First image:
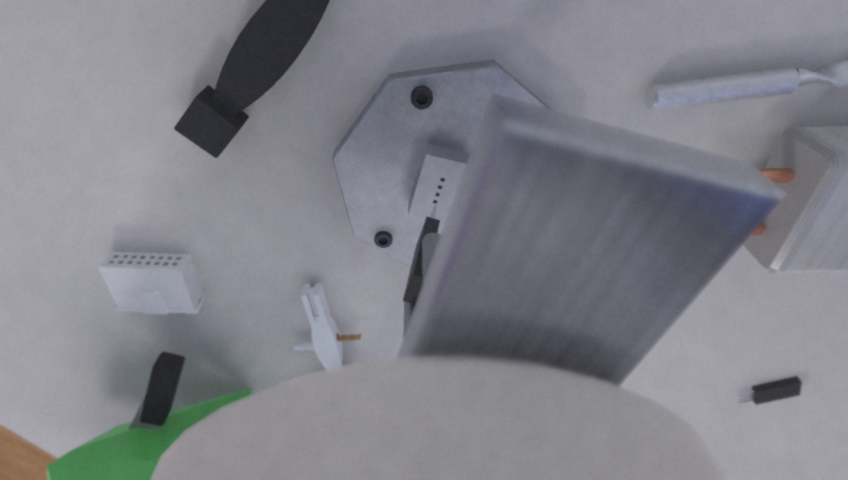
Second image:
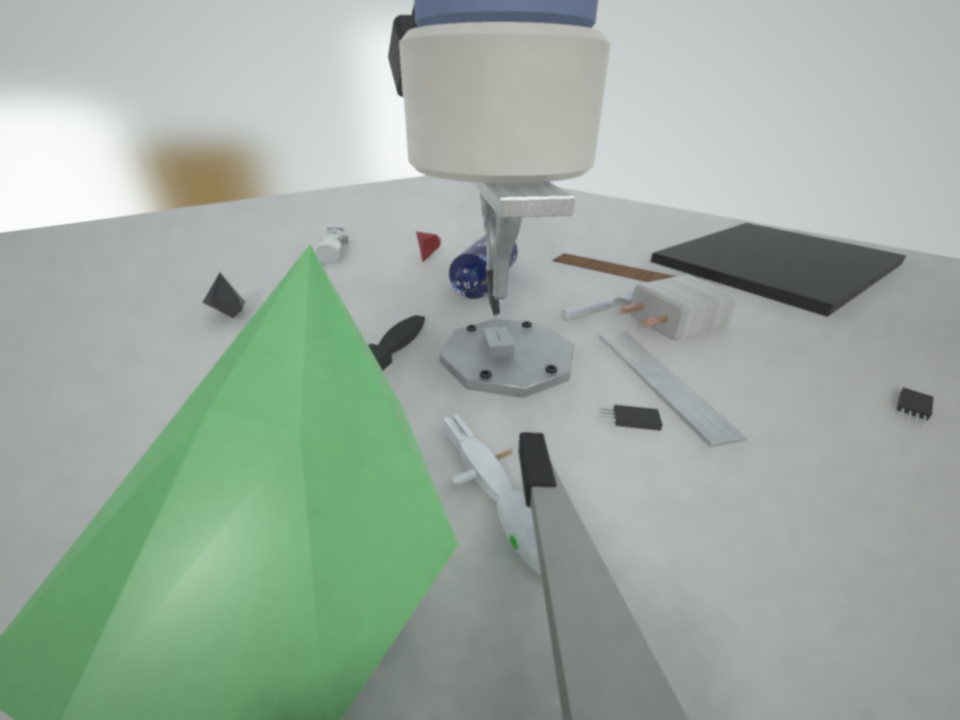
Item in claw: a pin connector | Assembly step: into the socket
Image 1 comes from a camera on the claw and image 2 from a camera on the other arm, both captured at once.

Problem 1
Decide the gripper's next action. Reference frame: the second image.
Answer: Swing the pin connector's tail end 6° right and 12° away from the camera, pivoting on its tip. Shift the pin connector 1.7 mm right and 2.0 mm away from the camera. Then guide it straight in.
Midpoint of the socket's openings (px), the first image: [438, 191]
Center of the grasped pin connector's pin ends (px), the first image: [431, 216]
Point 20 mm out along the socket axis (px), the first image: [442, 232]
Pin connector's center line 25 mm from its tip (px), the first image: [415, 287]
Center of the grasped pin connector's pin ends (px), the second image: [495, 318]
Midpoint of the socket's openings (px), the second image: [498, 336]
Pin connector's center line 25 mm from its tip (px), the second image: [491, 276]
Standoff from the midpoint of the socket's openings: 11.4 mm
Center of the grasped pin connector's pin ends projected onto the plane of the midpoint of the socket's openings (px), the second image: [494, 337]
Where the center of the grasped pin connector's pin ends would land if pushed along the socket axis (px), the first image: [430, 194]
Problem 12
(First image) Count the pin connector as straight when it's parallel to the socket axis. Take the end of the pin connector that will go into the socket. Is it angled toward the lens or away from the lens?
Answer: Toward the lens
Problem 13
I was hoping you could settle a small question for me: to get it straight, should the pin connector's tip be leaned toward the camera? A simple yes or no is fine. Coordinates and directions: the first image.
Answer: No
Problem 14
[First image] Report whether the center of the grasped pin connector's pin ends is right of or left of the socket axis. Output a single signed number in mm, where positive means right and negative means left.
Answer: -2.5
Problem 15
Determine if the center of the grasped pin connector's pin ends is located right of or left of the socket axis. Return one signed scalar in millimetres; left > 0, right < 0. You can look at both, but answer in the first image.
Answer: 2.5
